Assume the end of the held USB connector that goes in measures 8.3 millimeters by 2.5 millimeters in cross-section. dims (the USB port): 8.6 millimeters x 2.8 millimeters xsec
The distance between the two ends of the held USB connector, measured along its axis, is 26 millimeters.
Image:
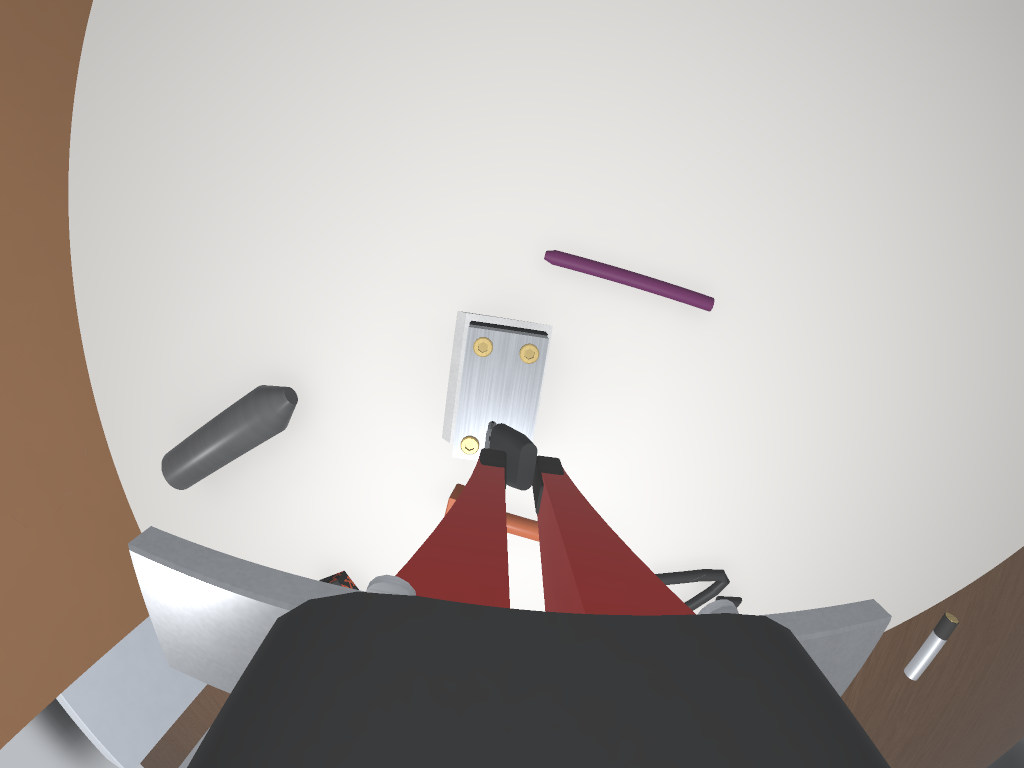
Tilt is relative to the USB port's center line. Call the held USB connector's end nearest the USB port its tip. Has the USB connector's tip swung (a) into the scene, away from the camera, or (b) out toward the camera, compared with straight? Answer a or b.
a
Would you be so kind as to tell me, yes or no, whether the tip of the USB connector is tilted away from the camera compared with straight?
Yes
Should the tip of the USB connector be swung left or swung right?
It should be swung right.
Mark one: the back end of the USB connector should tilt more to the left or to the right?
left
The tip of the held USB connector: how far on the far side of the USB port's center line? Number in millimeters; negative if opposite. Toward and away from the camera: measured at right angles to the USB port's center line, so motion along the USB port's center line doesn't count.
0
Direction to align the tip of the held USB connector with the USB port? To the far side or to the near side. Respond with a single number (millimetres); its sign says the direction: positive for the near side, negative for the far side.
0
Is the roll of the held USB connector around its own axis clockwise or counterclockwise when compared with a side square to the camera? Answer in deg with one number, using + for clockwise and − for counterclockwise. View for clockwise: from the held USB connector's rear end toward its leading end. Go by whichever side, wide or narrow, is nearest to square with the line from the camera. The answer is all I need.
-30.3
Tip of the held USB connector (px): (488, 441)
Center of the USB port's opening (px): (491, 433)
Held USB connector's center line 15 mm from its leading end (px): (509, 455)
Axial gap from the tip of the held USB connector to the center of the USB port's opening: 9 mm
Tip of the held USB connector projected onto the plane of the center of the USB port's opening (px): (489, 431)
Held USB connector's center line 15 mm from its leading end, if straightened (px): (486, 460)
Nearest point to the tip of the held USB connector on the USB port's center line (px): (490, 443)
